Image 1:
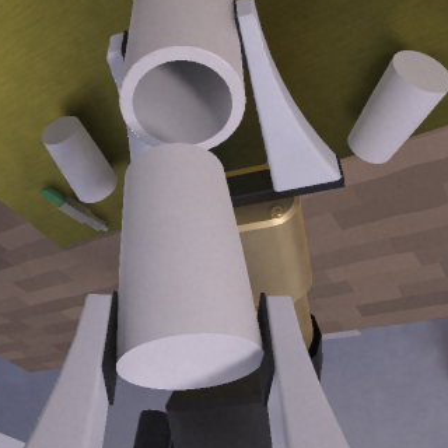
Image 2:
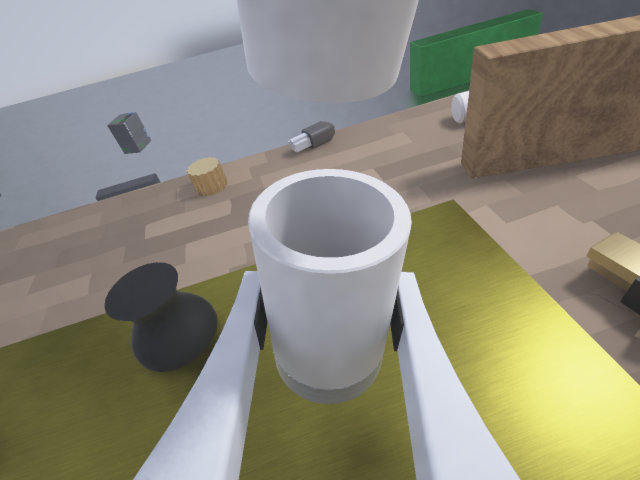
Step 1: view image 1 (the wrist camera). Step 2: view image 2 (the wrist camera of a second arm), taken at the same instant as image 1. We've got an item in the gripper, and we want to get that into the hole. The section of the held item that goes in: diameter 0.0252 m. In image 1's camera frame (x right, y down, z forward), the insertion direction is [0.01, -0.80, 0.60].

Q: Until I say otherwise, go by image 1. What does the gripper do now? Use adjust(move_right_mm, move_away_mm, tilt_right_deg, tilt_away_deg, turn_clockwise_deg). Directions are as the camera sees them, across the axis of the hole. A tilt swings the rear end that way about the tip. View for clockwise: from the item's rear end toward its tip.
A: adjust(1.3, 0.2, -5, -4, 0)
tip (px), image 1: (174, 179)
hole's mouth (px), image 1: (182, 106)
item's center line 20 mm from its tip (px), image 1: (181, 252)
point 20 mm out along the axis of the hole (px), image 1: (181, 157)
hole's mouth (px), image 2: (329, 211)
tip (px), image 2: (323, 65)
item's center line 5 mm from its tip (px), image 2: (325, 28)
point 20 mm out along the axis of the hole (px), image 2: (330, 116)
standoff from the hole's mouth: 27.7 mm
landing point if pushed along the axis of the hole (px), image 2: (324, 209)
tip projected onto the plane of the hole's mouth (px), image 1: (177, 105)

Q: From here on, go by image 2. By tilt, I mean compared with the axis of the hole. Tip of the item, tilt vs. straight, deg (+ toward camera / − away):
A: -6°

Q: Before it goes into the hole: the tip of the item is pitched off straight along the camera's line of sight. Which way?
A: Away from the lens
